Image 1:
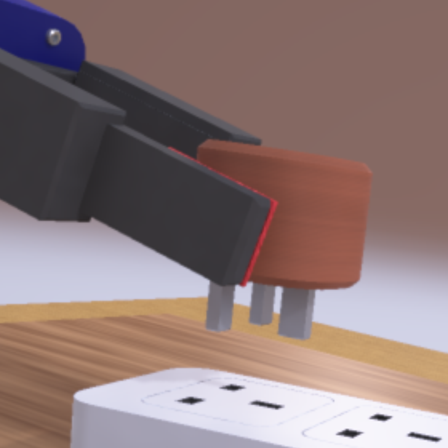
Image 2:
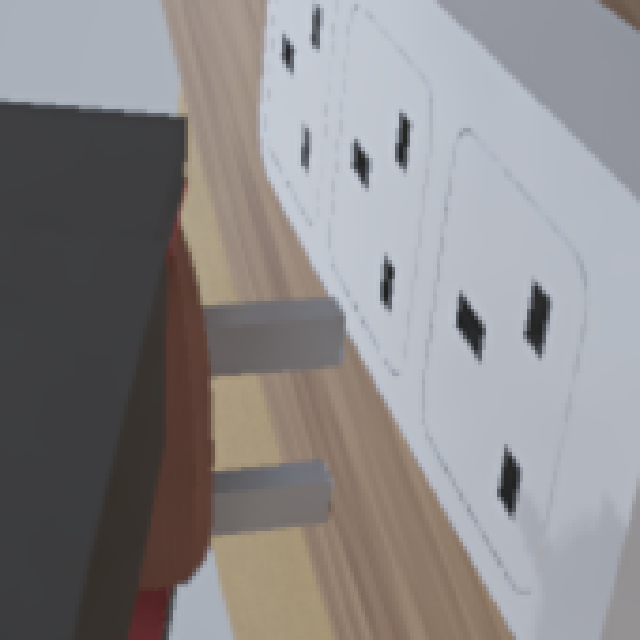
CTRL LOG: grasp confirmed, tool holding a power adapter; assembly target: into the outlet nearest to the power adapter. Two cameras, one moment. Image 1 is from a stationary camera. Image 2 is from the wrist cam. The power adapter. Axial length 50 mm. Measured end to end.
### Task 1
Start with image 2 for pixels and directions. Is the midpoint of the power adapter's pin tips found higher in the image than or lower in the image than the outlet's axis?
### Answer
higher
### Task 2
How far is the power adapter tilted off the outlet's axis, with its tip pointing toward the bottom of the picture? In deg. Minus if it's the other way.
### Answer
-0.7
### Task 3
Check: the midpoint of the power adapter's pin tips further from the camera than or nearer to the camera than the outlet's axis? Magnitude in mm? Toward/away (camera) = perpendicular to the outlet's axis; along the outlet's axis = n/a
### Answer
further, 6 mm
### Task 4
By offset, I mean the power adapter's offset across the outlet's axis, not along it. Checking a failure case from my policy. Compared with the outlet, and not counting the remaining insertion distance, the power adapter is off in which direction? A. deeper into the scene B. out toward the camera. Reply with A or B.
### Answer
A
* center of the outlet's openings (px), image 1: [242, 400]
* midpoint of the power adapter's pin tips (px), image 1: [269, 332]
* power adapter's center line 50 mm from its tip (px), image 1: [288, 152]
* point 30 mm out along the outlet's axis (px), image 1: [252, 295]
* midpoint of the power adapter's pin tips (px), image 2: [312, 365]
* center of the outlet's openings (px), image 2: [492, 359]
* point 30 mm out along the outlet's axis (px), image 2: [237, 380]
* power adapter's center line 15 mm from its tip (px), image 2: [184, 376]
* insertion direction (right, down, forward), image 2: [0.93, -0.03, 0.36]
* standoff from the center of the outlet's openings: 20 mm
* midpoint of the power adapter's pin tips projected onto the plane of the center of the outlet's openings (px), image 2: [474, 352]
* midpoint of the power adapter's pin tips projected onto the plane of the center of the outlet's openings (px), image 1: [263, 401]
